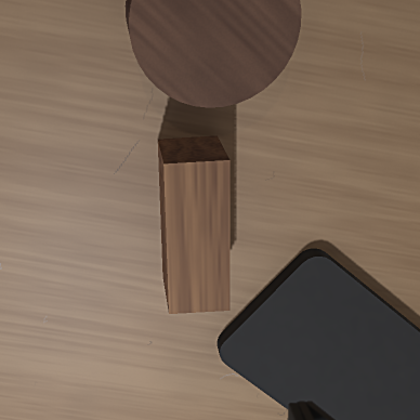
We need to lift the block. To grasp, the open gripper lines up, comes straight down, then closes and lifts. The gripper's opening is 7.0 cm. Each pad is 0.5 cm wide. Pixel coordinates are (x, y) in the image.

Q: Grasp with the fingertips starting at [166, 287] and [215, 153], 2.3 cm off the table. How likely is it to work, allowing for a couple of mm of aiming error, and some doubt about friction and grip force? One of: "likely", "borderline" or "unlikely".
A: unlikely
